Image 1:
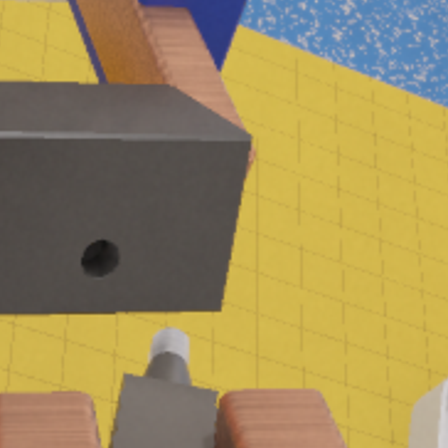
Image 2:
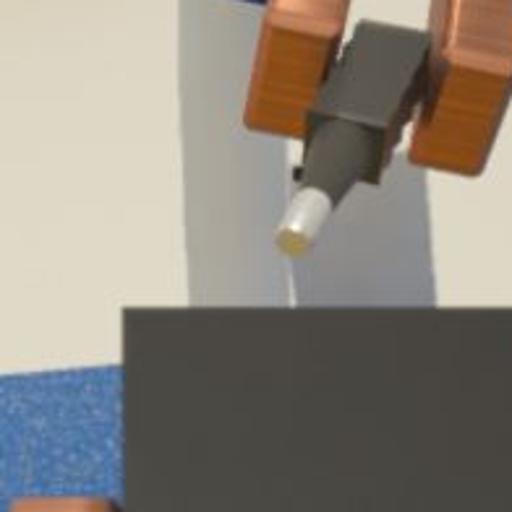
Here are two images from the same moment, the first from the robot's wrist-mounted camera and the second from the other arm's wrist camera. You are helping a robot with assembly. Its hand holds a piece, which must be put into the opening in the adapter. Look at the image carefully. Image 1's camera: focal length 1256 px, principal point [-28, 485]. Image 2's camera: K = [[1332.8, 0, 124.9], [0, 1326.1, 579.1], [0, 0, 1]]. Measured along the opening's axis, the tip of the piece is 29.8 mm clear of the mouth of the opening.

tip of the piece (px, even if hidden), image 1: [170, 344]
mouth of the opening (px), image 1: [100, 259]
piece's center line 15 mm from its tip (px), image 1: [165, 394]
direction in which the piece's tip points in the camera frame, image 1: [0.17, -0.51, 0.84]
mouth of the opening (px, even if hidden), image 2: [311, 417]
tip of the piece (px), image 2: [292, 243]
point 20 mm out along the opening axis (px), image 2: [299, 292]
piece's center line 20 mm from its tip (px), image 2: [341, 152]
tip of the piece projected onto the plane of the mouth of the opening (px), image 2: [309, 423]
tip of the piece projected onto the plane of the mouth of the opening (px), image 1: [100, 266]
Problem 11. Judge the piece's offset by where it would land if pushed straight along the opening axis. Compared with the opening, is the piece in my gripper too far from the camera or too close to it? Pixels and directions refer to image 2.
It's too far from the camera.
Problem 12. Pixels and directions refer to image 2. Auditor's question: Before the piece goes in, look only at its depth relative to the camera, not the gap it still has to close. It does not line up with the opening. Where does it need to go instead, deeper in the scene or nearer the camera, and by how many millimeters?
Nearer the camera, 1.1 mm
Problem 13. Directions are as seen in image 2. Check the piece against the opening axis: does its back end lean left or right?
right
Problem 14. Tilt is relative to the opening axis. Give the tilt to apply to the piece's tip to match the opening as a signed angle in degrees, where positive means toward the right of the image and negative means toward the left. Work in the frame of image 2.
+22°
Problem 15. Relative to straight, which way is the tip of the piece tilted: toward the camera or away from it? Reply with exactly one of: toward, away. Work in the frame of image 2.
toward
